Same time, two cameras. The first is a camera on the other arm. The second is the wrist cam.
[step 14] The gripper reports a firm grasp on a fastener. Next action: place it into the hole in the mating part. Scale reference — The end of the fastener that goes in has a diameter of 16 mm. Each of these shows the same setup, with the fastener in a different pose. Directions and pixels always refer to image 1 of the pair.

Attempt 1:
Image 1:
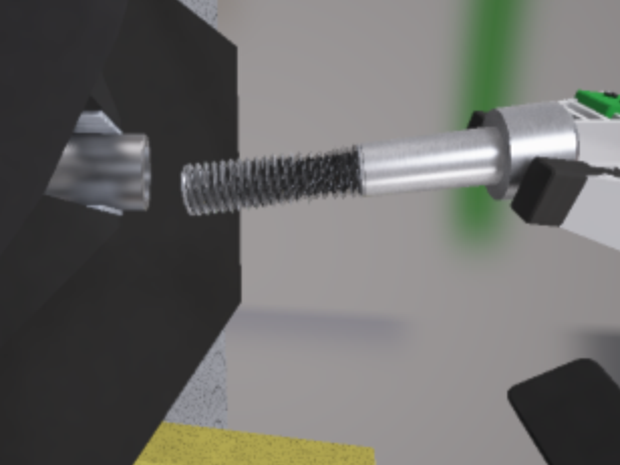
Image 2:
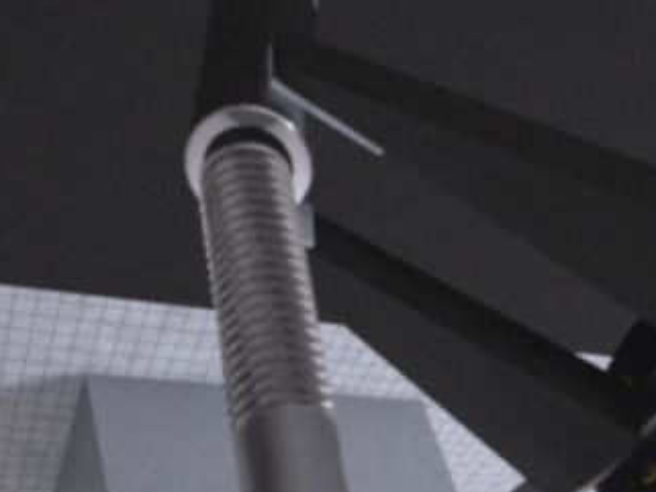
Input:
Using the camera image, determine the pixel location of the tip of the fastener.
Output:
(188,190)

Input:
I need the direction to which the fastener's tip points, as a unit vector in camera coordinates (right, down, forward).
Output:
[-0.98, 0.09, 0.20]

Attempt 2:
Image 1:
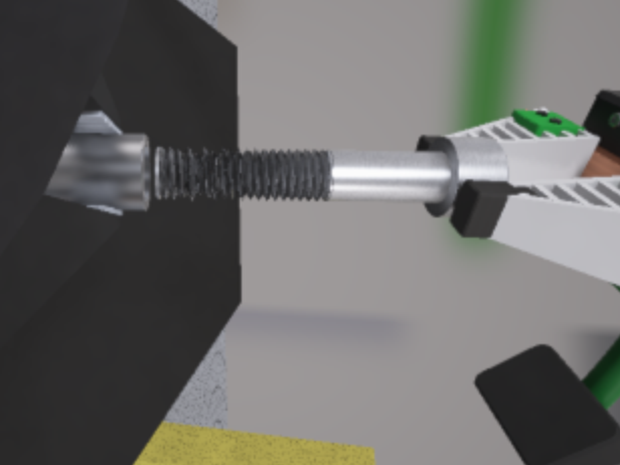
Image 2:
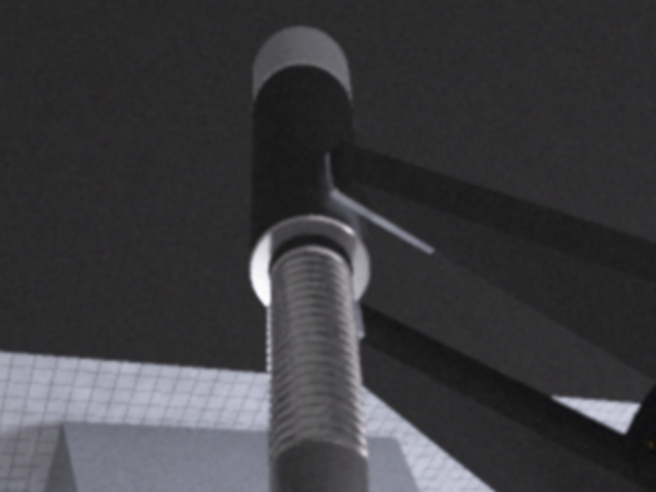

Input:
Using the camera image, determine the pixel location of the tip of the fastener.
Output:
(157,173)

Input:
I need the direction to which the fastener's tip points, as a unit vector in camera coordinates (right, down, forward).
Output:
[-1.00, -0.01, -0.06]

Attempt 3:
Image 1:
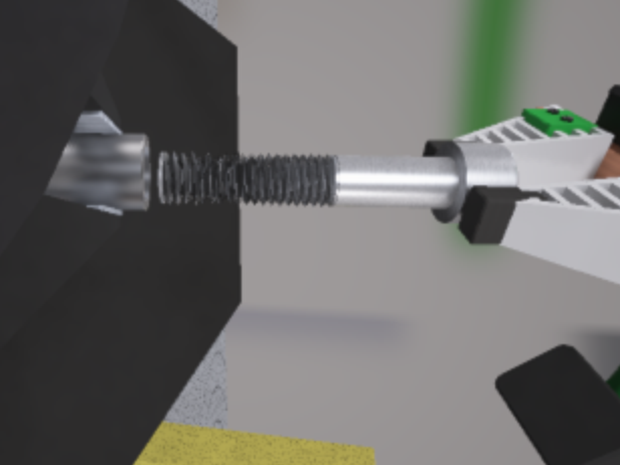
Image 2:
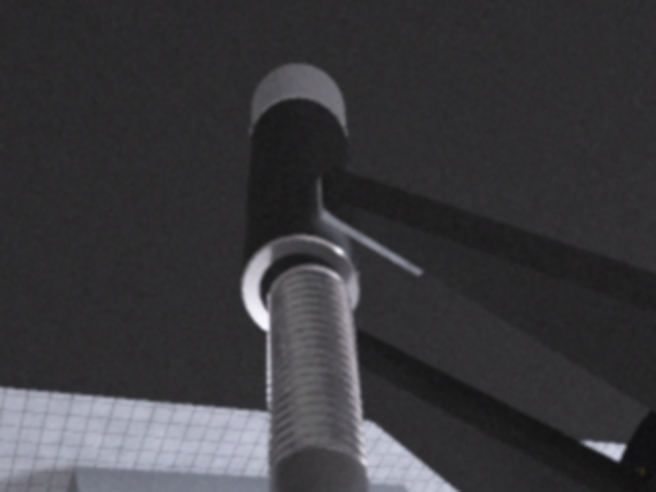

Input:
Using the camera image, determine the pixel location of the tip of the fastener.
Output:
(160,177)

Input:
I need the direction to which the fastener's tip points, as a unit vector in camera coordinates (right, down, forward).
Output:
[-1.00, -0.01, -0.04]
